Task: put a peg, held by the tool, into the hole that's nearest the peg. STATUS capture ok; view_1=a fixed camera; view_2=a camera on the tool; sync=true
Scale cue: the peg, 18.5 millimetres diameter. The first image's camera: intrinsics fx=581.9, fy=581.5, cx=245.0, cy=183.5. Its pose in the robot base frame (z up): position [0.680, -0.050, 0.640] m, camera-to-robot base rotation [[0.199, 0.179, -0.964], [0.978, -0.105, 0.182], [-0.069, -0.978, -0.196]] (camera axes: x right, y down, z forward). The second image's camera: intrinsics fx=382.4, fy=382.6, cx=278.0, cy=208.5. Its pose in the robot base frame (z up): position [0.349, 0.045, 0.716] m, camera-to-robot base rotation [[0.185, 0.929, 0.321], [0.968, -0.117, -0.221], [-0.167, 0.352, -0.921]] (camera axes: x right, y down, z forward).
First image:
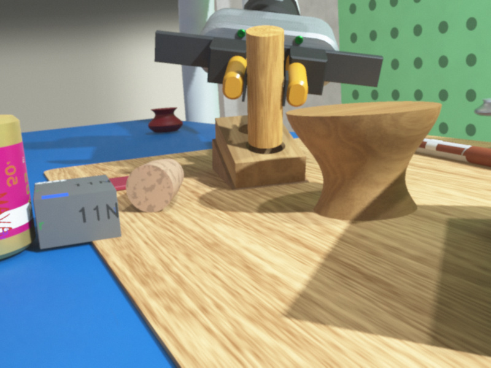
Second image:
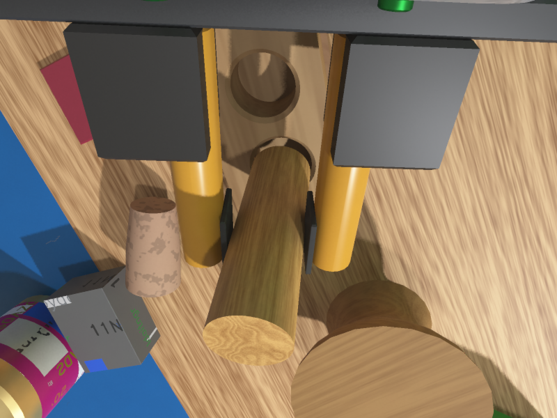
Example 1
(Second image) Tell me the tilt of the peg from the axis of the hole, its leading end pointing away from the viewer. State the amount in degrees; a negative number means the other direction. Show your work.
If it were straight, the peg would be seen about 33° from end-on
It's seen about 36° from end-on
Its tail end leans 36 - 33 = 3° away from the viewer, so its leading end points toward the viewer
Answer: -3
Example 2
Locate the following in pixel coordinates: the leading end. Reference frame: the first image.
(265, 140)
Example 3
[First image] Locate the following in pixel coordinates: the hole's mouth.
(265, 145)
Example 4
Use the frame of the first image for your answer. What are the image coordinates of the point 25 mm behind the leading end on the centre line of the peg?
(265, 97)
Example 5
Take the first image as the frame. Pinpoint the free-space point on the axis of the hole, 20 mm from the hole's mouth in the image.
(265, 110)
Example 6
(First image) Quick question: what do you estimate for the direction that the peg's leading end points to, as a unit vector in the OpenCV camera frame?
[0.02, 0.86, 0.52]
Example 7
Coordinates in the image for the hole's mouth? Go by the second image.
(282, 166)
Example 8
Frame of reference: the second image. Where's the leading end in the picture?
(281, 171)
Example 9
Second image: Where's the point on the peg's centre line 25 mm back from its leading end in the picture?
(270, 224)
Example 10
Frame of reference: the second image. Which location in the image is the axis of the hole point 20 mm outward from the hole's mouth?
(275, 203)
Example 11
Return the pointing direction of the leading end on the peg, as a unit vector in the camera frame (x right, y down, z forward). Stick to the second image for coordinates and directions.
[0.12, -0.65, 0.75]
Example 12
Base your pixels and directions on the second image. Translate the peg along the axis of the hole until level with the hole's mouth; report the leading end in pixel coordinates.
(281, 166)
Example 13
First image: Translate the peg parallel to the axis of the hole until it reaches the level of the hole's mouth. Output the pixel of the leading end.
(265, 145)
